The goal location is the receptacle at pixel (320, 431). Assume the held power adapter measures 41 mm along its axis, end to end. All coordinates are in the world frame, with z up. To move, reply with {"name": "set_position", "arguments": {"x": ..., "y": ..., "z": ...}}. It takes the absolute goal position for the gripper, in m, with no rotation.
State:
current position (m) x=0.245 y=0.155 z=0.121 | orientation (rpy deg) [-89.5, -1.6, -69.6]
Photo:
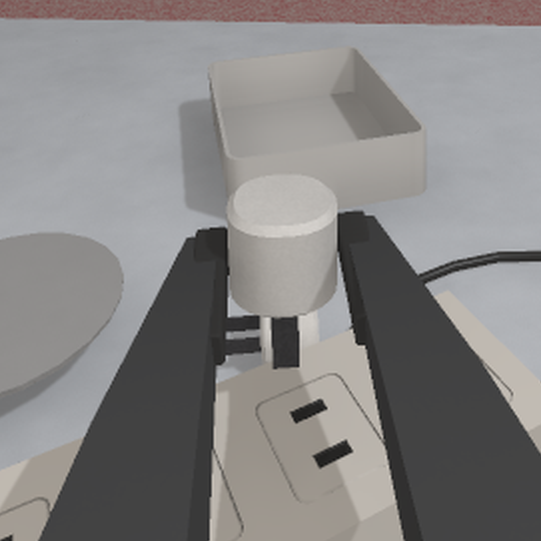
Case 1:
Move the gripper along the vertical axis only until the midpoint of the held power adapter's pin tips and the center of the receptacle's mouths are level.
{"name": "set_position", "arguments": {"x": 0.245, "y": 0.155, "z": 0.112}}

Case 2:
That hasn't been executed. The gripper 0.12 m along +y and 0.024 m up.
{"name": "set_position", "arguments": {"x": 0.245, "y": 0.275, "z": 0.145}}
